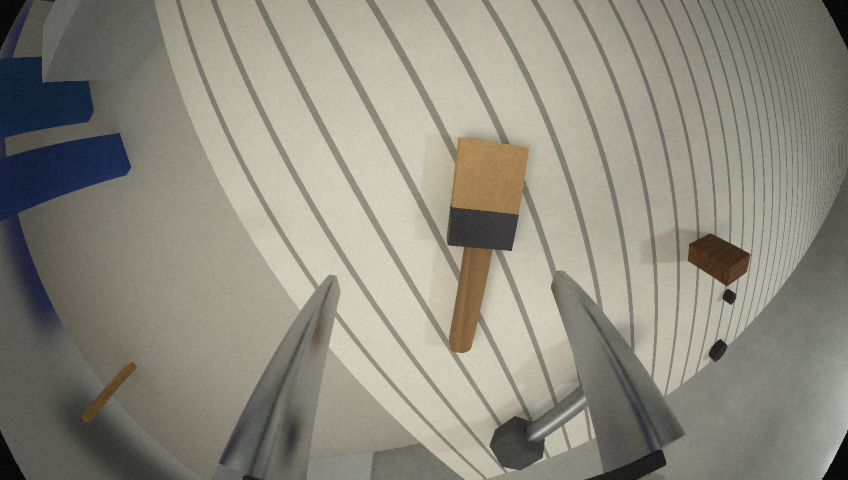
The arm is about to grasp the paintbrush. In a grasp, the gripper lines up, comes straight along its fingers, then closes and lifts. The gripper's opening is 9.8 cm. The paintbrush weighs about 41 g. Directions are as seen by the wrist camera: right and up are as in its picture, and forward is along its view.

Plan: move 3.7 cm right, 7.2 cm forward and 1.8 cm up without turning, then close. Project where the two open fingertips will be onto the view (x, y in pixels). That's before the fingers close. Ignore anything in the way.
(422, 241) and (557, 239)

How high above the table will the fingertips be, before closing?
0.8 cm

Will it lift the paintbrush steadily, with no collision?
Yes.
